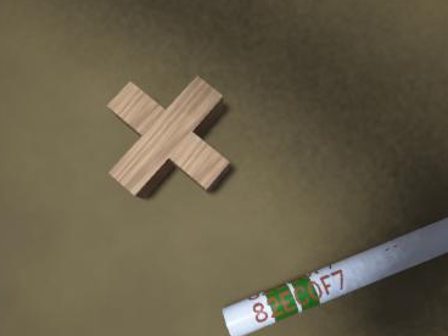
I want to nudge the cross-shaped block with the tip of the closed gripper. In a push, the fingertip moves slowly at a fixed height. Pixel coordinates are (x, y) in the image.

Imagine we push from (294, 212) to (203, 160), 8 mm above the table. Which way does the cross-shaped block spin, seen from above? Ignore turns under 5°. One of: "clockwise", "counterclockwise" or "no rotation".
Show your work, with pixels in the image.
In the image, it goes mostly left.
The center of mass is at (170, 139).
The push's line passes through the center of mass.
Pushing left, through the center of mass, slides it with almost no turn.
Answer: no rotation
